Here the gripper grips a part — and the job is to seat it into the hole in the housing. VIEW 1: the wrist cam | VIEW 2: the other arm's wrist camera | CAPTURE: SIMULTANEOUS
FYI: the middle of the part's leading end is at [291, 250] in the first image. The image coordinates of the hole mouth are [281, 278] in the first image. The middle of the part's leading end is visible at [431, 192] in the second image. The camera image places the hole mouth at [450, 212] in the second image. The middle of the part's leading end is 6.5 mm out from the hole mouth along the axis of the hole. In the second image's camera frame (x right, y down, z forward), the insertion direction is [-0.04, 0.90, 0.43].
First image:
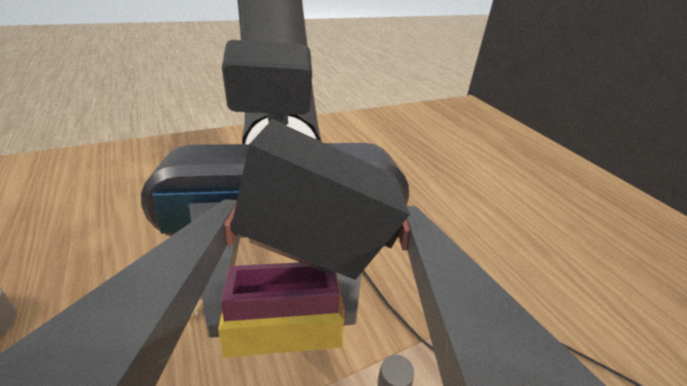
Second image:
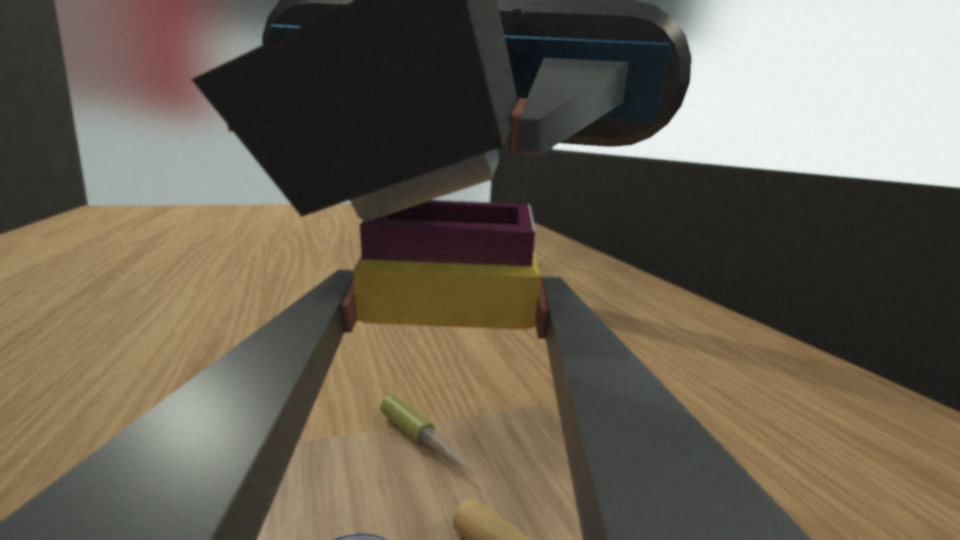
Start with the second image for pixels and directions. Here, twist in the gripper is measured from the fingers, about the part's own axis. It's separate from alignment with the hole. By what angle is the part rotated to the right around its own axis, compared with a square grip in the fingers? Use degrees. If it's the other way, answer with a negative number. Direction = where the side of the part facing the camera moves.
0.1

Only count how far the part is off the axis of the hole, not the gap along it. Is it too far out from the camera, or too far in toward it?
Too far in toward the camera, 6.5 mm.

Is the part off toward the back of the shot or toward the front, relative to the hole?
Toward the front

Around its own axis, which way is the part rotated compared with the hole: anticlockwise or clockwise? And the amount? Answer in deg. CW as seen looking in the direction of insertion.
8.5 degrees clockwise

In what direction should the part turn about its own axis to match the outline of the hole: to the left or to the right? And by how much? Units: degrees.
8.5 degrees right

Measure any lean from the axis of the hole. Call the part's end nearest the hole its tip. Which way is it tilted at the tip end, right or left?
right

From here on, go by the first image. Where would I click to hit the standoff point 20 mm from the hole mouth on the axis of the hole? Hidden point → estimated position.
[279, 227]

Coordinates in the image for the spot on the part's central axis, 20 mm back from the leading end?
[315, 201]

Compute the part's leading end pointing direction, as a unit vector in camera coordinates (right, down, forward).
[-0.43, 0.84, 0.34]

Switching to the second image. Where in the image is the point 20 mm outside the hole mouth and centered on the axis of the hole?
[451, 119]

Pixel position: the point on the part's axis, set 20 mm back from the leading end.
[388, 96]

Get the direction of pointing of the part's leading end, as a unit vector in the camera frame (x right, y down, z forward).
[0.36, 0.84, 0.41]

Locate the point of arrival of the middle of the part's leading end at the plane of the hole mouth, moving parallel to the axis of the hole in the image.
[431, 222]

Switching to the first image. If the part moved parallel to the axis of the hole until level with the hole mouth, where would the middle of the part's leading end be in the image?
[292, 265]
